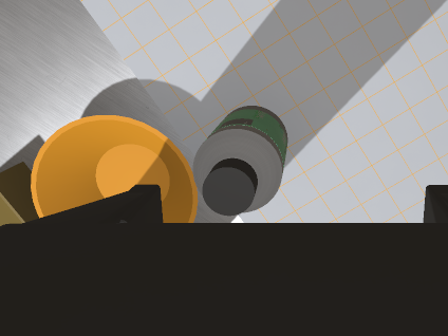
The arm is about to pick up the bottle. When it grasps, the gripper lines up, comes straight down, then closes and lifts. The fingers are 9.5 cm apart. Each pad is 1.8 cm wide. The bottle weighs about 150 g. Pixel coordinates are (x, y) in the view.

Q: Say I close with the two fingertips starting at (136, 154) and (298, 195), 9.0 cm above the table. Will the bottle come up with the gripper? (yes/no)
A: yes
